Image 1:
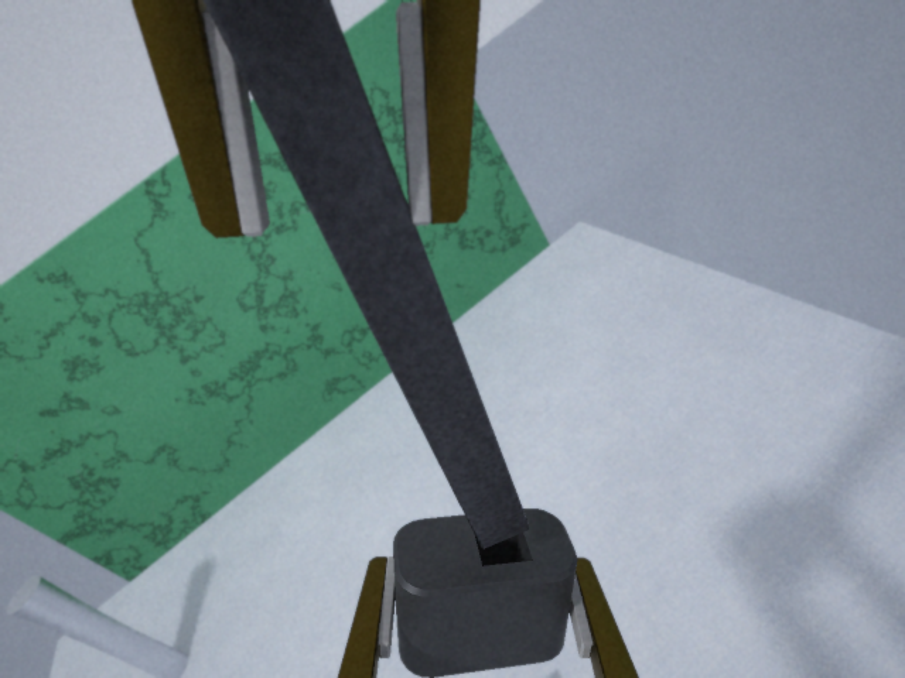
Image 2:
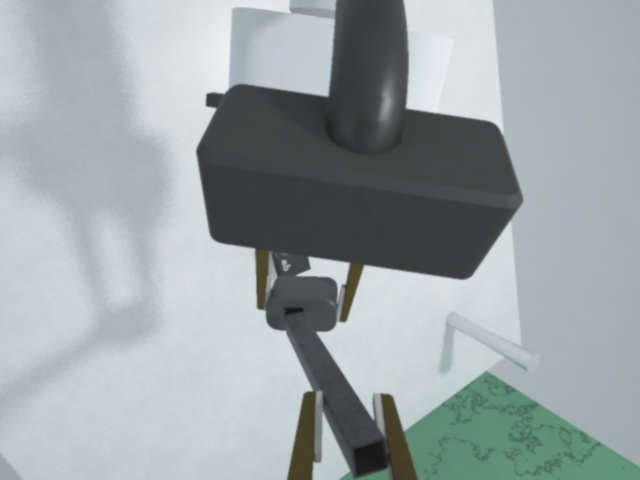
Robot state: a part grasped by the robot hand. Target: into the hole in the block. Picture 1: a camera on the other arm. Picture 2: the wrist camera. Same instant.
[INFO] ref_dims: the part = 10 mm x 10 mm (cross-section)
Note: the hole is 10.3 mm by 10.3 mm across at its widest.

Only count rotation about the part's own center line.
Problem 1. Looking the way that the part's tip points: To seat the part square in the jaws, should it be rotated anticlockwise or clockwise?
Clockwise
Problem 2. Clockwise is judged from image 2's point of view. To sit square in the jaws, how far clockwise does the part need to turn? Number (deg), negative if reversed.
+8
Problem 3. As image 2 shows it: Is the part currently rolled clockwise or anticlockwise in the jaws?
Anticlockwise
